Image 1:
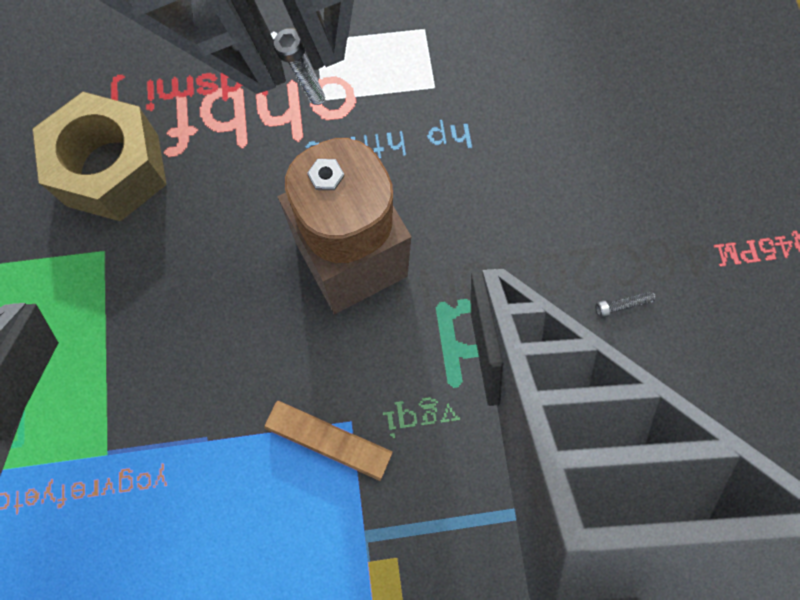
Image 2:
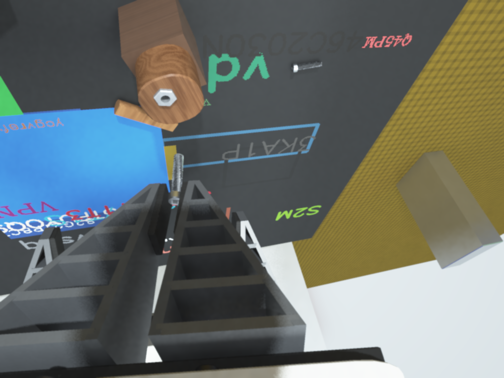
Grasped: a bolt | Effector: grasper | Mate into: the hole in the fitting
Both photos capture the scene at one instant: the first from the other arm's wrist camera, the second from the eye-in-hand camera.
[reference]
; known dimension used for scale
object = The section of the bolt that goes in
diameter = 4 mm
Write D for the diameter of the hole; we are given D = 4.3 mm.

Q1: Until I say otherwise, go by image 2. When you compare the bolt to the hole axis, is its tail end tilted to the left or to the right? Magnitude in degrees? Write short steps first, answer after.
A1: Tip at (178, 156)
20 mm back along its center line: (175, 198)
If it were straight, that would be at (185, 197)
The difference has a component of 10.0 px to the left
At about 2.71 px/mm, that's 10.0 / 2.71 = 3.7 mm
Its tail end leans asin(3.7 / 20) = 11° that way, so its tip points to the right
Final answer: 11° left

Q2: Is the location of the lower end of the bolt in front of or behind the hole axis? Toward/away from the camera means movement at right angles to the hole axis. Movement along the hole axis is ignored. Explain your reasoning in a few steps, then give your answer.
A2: Image 2: tip at (178, 156), hole at (165, 99)
Image 1: tip at (317, 98), hole at (325, 173)
Let g be the gap along the axis, d the offset away from image 2's camera, and s the offset to the right in image 2
s ≈ 1.7 mm
In image 2 it looks 22.8 mm out along the axis: 0.68 g + 0.73 d - 0.01 s = 22.8
In image 1 it looks 16.9 mm out along the axis: 0.46 g - 0.89 d - 0.03 s = 16.9
Solving: g = 34.7 mm, d = -1.1 mm
Final answer: In front

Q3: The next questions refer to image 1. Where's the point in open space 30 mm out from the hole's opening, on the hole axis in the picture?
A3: (313, 114)

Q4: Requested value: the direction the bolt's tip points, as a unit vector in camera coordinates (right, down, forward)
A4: [0.17, 0.24, 0.96]

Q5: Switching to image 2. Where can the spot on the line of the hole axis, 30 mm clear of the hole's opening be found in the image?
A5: (173, 149)

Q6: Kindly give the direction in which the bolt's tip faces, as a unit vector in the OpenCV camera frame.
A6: [-0.06, -0.85, 0.53]

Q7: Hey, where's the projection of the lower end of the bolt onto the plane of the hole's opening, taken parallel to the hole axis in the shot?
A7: (168, 97)

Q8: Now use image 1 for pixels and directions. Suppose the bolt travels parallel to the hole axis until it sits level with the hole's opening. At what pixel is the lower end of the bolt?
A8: (331, 168)

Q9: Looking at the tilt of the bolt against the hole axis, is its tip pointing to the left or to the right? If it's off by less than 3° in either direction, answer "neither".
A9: Right

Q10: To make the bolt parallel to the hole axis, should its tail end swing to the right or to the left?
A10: Right

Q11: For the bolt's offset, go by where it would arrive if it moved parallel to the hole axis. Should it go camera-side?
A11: Yes.

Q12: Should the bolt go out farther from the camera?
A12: No
